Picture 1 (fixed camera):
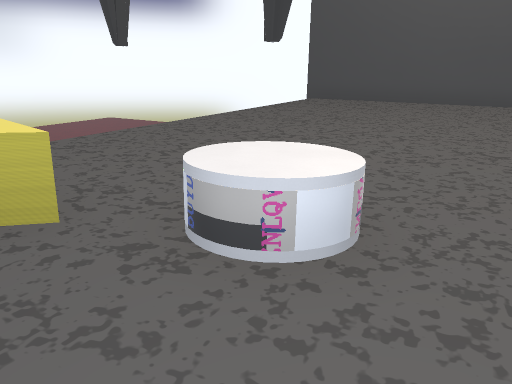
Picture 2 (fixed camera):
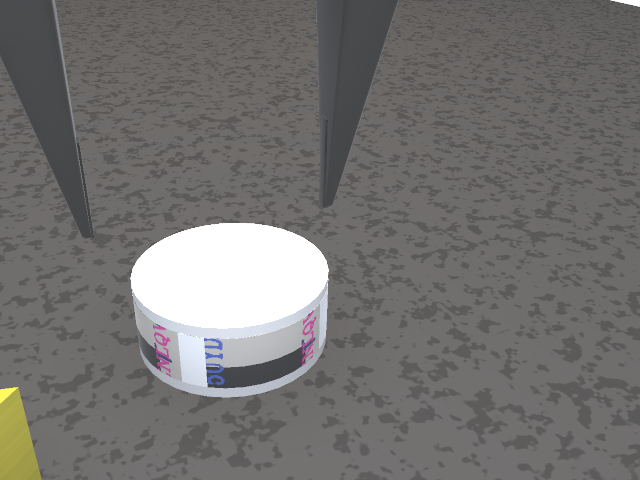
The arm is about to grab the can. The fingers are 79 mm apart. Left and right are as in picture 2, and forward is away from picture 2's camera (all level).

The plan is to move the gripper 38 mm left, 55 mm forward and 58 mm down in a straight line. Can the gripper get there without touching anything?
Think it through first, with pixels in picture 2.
Path of the gripper's tip: (212, 219) to (151, 272)
Height above the table: 83 mm to 26 mm
After 75 mm, a finger hits the can at (249, 254).
Answer: No.
